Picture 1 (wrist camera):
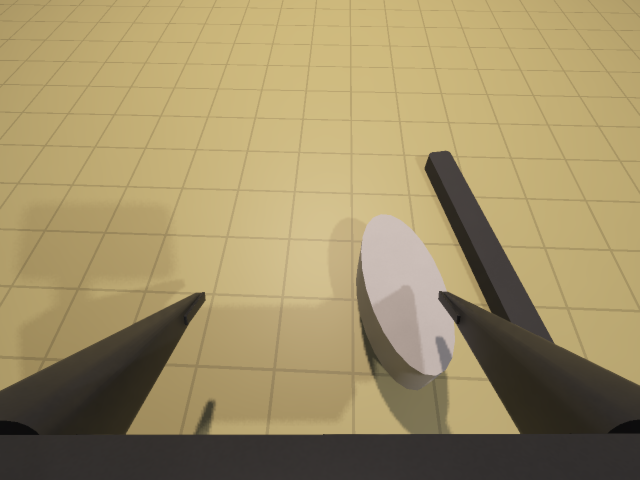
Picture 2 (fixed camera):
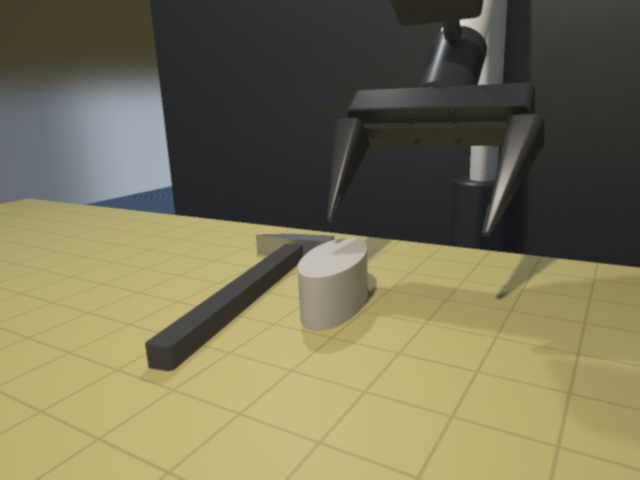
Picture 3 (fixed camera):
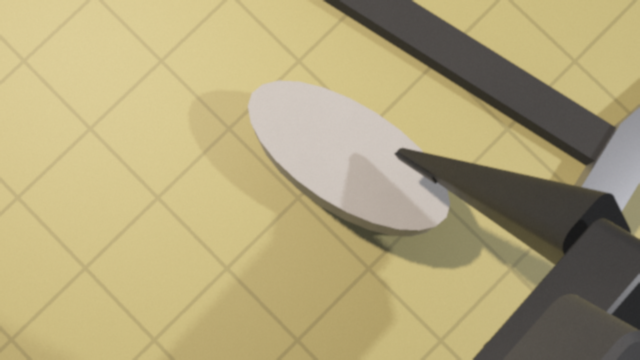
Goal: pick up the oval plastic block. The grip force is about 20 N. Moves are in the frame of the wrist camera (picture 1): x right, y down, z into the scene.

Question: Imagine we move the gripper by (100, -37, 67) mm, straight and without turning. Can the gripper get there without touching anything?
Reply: No.

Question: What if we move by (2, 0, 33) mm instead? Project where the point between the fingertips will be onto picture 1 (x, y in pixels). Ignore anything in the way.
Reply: (325, 286)

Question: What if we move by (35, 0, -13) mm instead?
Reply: (403, 300)

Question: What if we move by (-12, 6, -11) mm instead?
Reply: (293, 313)

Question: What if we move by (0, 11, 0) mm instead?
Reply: (321, 318)
